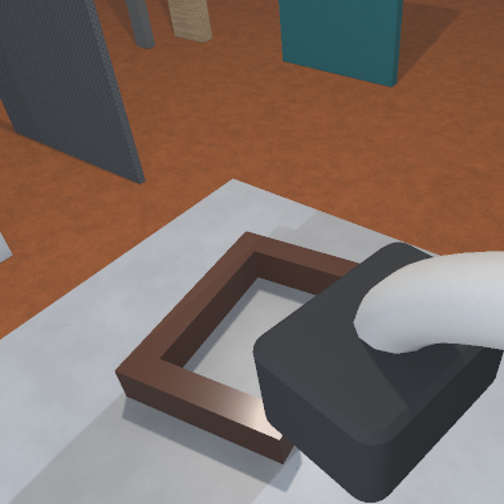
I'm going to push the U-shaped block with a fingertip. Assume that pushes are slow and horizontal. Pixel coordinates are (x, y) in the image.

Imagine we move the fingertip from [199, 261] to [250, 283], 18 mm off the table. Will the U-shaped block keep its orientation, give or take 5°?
No.
